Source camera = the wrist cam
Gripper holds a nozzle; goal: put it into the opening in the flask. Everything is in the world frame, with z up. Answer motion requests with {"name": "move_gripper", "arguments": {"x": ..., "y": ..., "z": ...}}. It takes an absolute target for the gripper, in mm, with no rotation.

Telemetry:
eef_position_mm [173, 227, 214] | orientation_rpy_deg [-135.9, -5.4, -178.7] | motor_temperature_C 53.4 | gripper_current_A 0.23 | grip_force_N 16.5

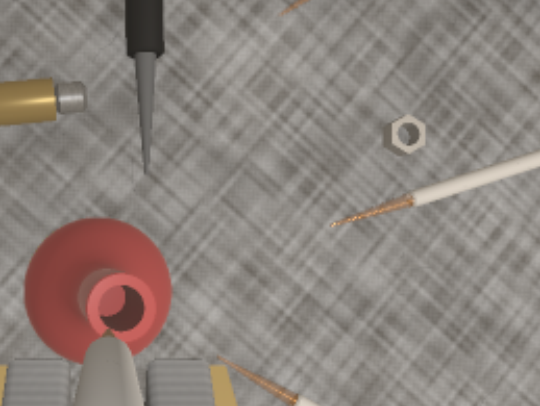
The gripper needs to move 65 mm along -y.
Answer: {"name": "move_gripper", "arguments": {"x": 173, "y": 162, "z": 214}}

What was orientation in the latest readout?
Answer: [-135.9, -5.4, -178.7]
